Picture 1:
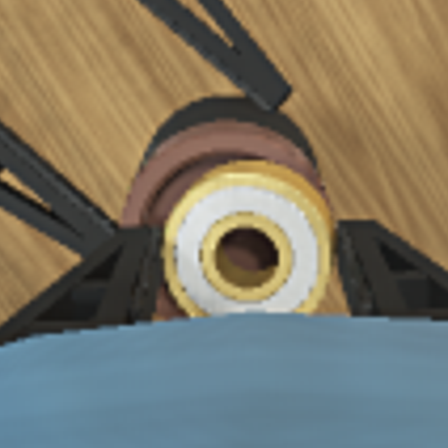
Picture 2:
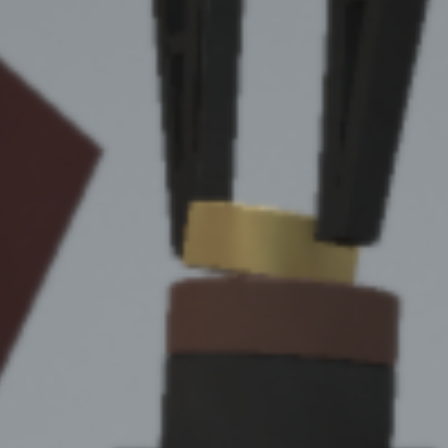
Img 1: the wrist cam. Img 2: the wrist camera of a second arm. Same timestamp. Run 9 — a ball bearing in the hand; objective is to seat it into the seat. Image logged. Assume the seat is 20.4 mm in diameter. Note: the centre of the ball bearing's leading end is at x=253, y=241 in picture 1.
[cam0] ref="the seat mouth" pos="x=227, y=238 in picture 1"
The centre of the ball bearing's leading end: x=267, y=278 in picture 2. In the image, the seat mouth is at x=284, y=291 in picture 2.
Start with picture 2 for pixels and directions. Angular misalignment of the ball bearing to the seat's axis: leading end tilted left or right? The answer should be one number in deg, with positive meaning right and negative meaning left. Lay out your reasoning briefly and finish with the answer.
Leading end at x=267, y=278
10 mm back along its center line: x=280, y=190
If it were straight, that would be at x=272, y=191
The difference has a component of 8.6 px right
At about 8.77 px/mm, that's 8.6 / 8.77 = 1.0 mm
Its rear end leans asin(1.0 / 10) = 6° that way, so its leading end points left
So: -6
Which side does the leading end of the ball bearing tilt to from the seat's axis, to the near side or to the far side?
Far side
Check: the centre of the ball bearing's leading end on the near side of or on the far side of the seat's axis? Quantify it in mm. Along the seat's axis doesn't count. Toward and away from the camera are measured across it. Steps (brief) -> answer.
Picture 2: leading end at x=267, y=278, seat at x=284, y=291
Picture 1: leading end at x=253, y=241, seat at x=227, y=238
Let g be the gap along the axis, d the offset away from picture 2's camera, and s the offset to the right in picture 2
s ≈ -2.1 mm
In picture 2 it looks 1.4 mm out along the axis: 0.99 g - 0.12 d = 1.4
In picture 1 it looks 3.1 mm across the axis (right is positive): 0.79 d - 0.61 s = 3.1
Solving: g = 1.7 mm, d = 2.3 mm
So: Far side, 2.3 mm
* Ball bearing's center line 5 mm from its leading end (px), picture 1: x=248, y=253
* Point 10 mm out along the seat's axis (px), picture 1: x=226, y=260
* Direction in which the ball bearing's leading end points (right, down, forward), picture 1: [0.12, -0.28, 0.95]
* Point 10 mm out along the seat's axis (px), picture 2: x=289, y=202
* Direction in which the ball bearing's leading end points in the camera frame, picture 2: [-0.15, 0.98, 0.11]
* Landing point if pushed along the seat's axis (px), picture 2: x=266, y=293
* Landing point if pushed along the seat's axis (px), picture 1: x=253, y=238
